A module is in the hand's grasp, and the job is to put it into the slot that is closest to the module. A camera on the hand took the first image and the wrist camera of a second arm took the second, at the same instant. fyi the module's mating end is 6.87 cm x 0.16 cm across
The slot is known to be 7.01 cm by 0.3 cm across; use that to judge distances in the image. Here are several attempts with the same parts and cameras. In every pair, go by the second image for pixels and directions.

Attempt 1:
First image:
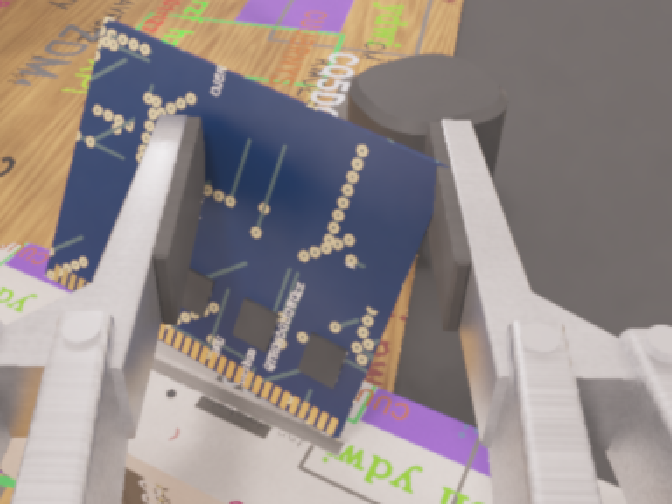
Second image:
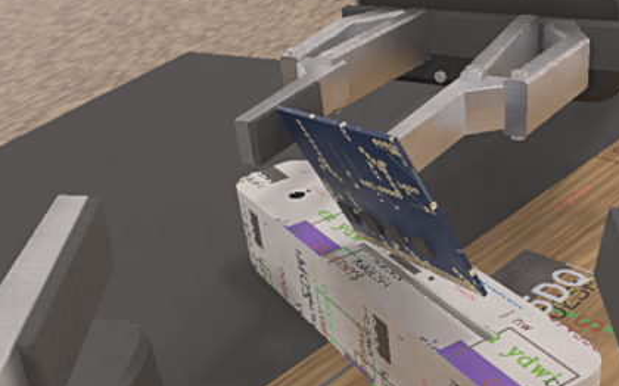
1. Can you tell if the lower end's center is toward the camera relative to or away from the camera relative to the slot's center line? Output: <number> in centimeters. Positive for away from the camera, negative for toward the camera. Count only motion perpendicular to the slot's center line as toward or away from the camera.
0.06

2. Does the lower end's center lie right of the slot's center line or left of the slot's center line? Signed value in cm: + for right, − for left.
-0.02

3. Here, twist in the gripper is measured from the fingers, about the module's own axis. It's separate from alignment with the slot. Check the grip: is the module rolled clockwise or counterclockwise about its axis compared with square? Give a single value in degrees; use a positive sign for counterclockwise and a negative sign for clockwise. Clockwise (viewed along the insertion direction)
-22

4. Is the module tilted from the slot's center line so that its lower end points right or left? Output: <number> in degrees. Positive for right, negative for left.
23

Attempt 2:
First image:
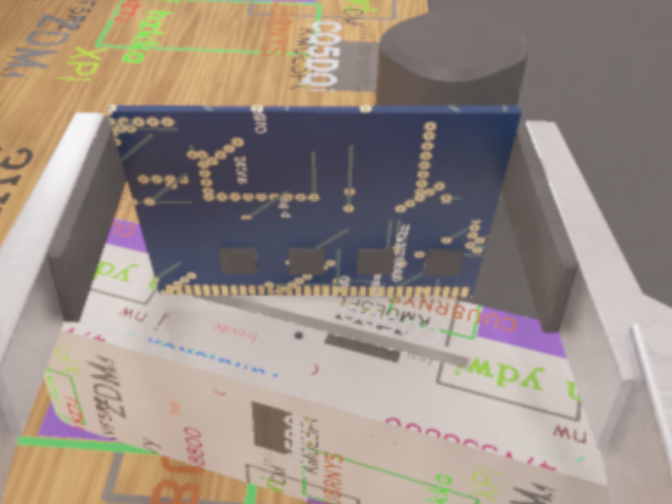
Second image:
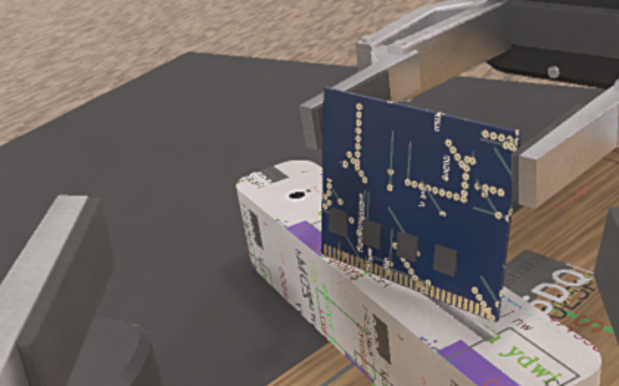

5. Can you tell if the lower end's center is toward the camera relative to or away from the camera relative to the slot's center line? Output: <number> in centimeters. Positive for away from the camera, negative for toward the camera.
-0.30

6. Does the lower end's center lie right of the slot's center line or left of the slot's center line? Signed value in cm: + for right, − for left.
-0.49

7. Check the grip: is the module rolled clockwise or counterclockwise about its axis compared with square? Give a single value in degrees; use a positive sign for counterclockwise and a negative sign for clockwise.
0

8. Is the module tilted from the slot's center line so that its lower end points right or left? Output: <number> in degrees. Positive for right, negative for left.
-7
